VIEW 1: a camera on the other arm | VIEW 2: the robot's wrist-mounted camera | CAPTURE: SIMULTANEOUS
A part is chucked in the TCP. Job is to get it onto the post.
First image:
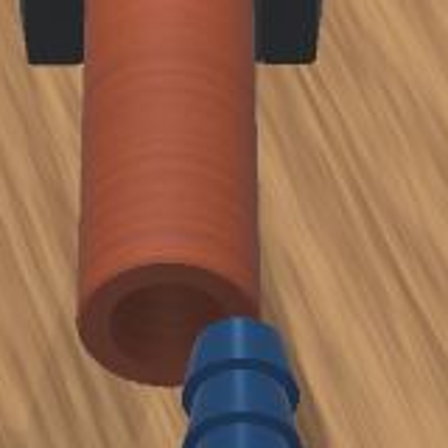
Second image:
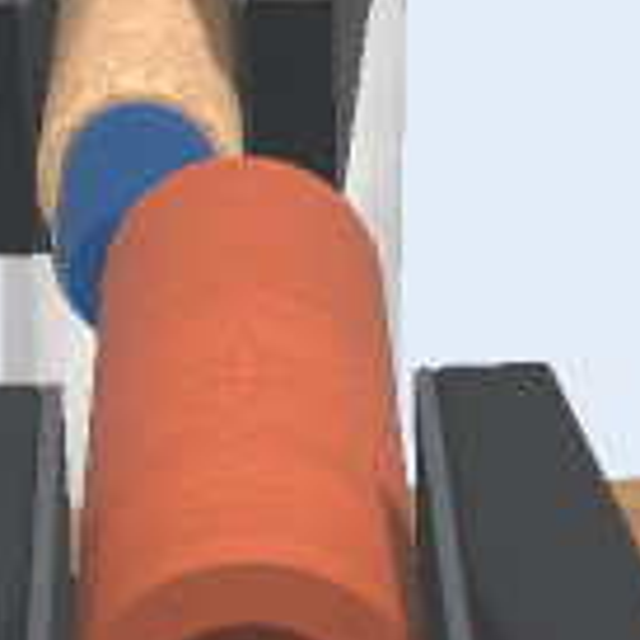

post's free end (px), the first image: [239, 349]
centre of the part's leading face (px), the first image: [168, 326]
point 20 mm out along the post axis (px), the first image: [233, 134]
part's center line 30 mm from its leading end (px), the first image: [169, 24]
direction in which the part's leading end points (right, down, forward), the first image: [0.02, 0.84, -0.55]
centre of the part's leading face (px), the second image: [242, 293]
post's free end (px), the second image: [136, 279]
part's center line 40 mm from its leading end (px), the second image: [248, 616]
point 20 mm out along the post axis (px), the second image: [132, 410]
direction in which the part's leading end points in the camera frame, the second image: [-0.02, -0.39, 0.92]
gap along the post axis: 2 mm
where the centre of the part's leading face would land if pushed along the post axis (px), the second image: [242, 280]
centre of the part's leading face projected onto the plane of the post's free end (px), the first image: [169, 352]
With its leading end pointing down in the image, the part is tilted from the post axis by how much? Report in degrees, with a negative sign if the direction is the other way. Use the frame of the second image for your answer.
-1
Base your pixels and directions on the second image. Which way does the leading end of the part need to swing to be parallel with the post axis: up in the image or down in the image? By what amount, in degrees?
down, 1°
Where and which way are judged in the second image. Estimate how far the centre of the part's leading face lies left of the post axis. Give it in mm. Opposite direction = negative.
-5
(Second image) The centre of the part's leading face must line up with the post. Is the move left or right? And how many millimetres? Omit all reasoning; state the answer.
left, 5 mm
